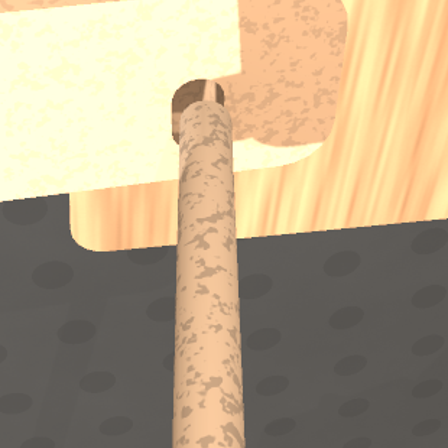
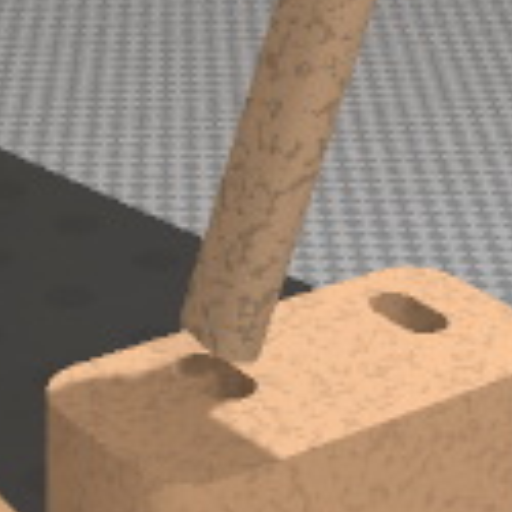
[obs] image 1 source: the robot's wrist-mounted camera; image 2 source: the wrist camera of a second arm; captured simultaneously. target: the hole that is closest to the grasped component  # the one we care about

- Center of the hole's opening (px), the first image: (197, 115)
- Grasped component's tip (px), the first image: (205, 139)
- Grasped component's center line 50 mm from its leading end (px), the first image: (207, 341)
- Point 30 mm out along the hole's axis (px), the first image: (233, 235)
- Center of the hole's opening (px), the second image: (214, 376)
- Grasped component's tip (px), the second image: (218, 337)
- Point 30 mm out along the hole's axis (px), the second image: (220, 205)
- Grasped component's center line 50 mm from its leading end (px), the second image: (310, 47)
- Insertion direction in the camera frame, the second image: [-0.03, 0.90, 0.44]
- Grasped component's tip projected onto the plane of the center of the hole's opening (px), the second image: (217, 378)
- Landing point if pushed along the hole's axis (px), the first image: (197, 111)
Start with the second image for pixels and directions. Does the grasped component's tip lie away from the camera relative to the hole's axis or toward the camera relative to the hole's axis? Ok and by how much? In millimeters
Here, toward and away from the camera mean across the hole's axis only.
Toward, 1 mm
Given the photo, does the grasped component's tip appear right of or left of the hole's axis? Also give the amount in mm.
Right, 1 mm
